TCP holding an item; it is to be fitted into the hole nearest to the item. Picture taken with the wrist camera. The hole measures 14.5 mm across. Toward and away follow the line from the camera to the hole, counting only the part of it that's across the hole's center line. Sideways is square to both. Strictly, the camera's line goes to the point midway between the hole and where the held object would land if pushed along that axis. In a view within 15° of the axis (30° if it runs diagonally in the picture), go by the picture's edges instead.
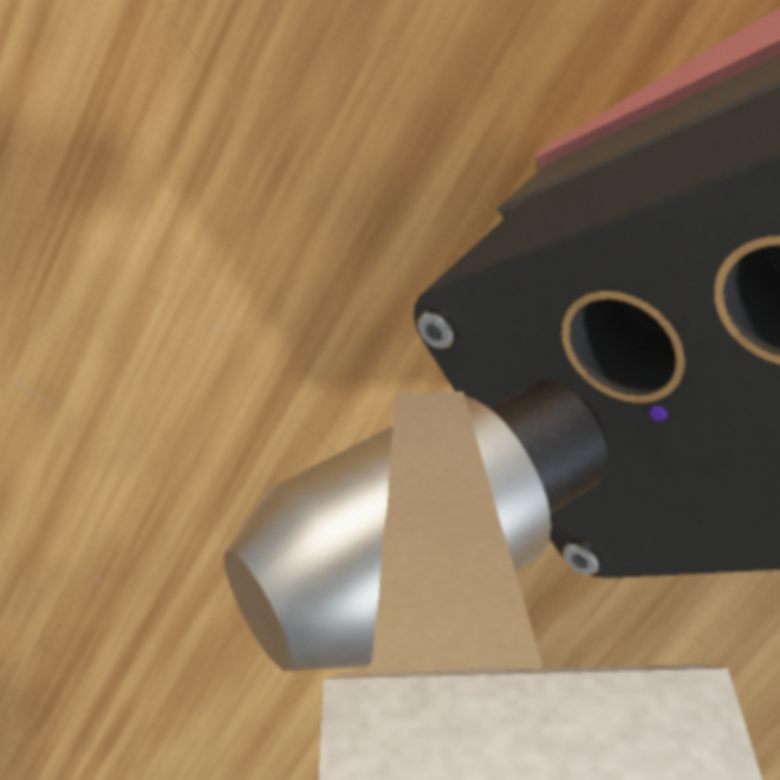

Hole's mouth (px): (621, 348)
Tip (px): (577, 427)
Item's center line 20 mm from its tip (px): (446, 502)
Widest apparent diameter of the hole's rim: 117 px
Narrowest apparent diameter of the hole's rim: 86 px
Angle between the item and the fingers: 55 deg
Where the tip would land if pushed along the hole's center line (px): (618, 373)
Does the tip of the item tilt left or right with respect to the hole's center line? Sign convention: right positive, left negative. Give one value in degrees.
19
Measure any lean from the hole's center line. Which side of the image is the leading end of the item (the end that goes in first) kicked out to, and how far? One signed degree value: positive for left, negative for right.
-19°
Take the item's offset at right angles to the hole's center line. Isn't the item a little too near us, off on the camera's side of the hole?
No
